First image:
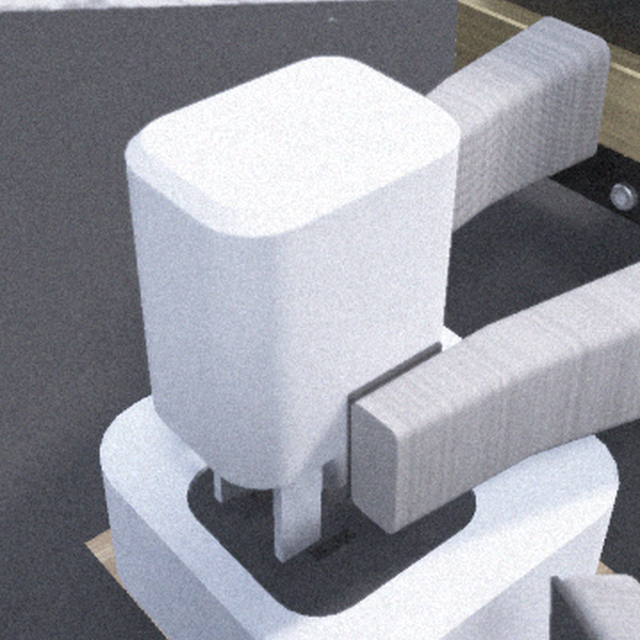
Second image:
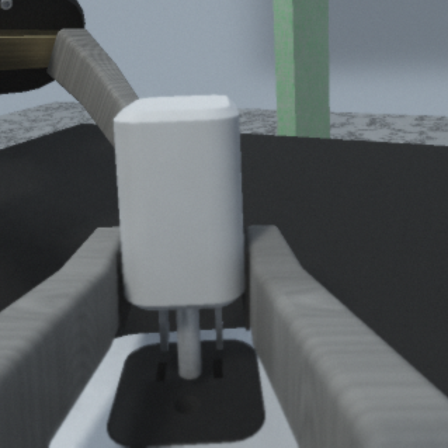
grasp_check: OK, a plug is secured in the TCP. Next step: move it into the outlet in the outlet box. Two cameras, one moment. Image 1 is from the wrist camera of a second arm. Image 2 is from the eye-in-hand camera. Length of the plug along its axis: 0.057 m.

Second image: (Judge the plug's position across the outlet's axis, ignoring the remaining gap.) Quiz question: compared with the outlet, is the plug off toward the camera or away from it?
Away from it
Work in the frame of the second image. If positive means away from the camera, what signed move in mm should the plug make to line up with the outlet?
-5.4 mm
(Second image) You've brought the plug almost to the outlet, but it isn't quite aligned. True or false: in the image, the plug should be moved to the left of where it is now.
True
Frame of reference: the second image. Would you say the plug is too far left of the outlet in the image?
No
